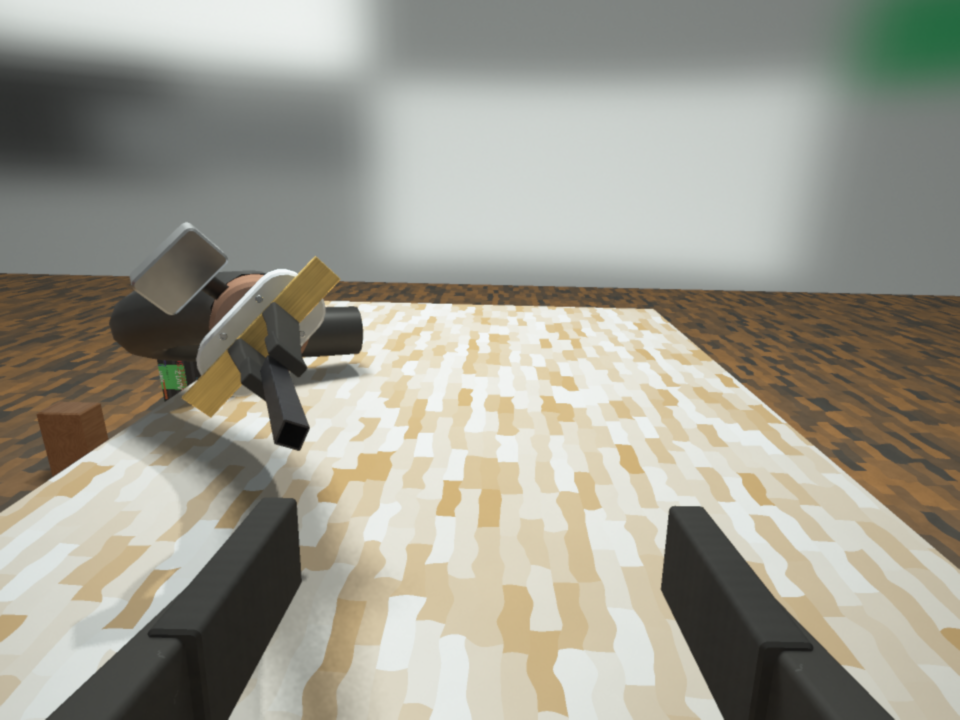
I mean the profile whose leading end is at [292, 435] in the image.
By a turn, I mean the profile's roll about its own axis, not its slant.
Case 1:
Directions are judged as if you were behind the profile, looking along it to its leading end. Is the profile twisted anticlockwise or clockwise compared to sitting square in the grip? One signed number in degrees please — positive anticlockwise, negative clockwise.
-19.0
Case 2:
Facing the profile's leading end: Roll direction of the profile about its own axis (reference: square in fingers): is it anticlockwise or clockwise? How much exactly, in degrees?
Anticlockwise, 19.0°
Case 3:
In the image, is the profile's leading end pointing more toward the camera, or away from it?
Toward
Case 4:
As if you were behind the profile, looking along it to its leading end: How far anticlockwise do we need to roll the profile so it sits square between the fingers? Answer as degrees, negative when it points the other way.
19.0
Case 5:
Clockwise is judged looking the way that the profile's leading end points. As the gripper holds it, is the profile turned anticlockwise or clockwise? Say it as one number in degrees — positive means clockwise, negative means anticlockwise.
19.0
